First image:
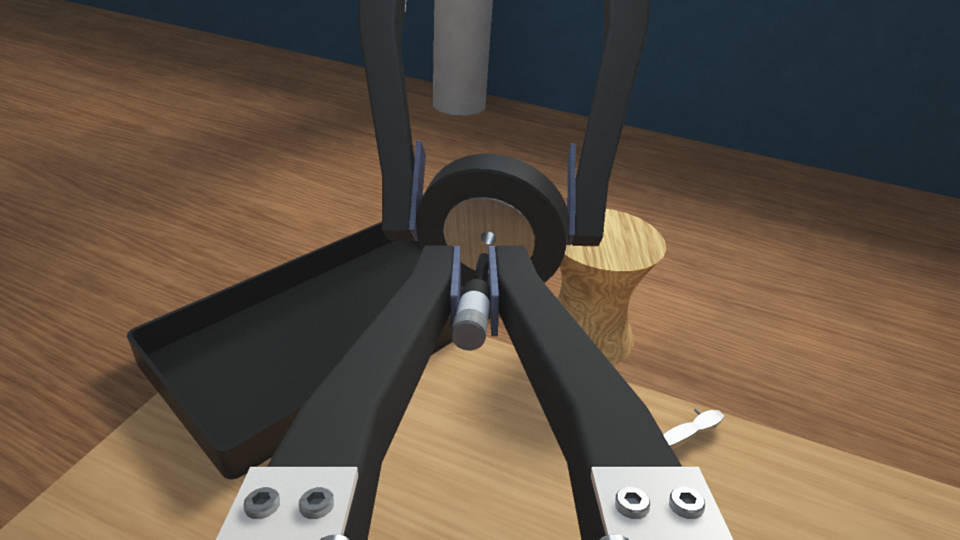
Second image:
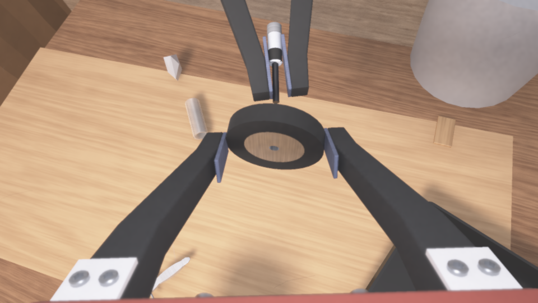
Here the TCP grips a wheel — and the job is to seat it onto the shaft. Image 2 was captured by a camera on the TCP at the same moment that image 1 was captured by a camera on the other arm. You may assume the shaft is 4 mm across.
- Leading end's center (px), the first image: (488, 238)
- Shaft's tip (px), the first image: (484, 258)
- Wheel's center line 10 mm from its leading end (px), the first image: (494, 222)
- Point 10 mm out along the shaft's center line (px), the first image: (486, 246)
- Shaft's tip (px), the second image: (276, 102)
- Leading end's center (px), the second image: (276, 131)
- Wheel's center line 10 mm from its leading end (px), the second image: (274, 146)
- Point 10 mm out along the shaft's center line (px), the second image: (276, 118)
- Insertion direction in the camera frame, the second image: [-0.02, -0.97, 0.23]
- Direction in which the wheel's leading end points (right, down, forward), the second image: [0.15, -0.88, 0.46]
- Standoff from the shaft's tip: 18 mm
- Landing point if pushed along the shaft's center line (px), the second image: (276, 102)
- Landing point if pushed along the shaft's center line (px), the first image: (484, 257)
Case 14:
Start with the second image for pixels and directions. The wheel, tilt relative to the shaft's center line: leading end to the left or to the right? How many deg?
9° right
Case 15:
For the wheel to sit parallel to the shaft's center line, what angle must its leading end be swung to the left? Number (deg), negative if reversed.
9
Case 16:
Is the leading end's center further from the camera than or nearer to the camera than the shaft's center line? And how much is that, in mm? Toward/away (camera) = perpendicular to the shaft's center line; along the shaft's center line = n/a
0 mm
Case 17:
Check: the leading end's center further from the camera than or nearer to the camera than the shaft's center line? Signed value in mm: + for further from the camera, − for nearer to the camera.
0
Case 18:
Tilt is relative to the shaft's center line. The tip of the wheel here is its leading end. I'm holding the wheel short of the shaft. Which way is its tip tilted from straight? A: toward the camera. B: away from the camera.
B
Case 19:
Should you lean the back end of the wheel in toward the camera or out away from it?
away
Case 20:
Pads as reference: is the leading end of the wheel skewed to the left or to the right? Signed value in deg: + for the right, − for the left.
10
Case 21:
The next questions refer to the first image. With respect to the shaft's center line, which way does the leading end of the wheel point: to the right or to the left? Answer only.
Left
